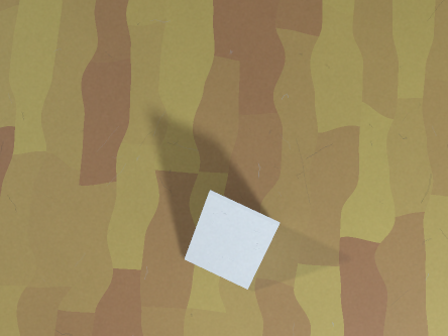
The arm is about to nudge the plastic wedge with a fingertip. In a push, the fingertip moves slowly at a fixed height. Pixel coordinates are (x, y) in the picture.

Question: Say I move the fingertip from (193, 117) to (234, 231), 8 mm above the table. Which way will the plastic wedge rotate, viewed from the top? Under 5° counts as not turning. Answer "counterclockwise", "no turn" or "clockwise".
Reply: counterclockwise
